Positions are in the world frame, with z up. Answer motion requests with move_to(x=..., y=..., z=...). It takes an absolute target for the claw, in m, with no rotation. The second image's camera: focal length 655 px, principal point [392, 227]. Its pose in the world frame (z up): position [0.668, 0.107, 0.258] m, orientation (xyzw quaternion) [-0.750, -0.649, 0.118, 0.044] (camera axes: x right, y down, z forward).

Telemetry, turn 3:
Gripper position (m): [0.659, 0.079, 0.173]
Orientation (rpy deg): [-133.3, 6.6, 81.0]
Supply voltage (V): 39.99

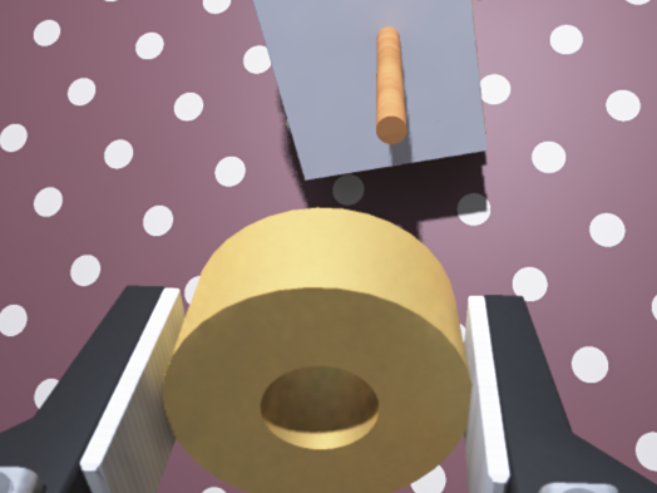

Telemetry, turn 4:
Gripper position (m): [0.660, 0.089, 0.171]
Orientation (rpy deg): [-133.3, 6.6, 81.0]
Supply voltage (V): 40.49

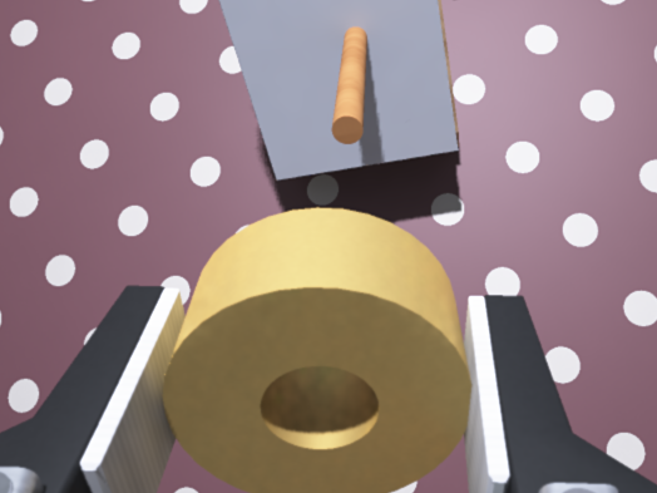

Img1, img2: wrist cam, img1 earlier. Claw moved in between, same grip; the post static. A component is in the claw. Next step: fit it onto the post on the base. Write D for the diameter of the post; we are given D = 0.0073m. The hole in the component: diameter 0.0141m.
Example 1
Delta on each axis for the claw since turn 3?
[0.001, 0.010, -0.002]
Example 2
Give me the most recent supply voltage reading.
40.49 V
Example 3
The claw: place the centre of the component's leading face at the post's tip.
move_to(x=0.611, y=0.088, z=0.120)
